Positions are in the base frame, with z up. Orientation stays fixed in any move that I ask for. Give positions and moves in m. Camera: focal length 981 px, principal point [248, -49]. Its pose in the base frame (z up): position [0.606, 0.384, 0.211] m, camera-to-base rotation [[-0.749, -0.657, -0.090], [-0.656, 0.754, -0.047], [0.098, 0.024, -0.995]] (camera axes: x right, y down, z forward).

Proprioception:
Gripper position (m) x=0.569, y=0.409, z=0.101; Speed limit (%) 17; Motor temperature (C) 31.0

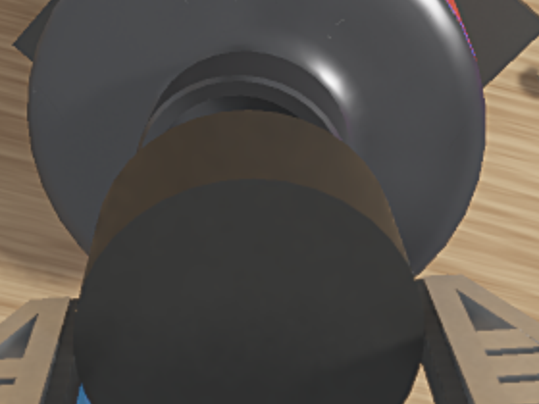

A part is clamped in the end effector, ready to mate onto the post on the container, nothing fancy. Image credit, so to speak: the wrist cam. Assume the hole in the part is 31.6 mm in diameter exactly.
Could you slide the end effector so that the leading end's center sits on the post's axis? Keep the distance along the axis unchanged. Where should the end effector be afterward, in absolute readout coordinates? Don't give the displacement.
x=0.569, y=0.413, z=0.100
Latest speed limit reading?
17%
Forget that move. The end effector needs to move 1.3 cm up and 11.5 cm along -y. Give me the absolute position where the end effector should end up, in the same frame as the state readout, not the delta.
x=0.569, y=0.294, z=0.114
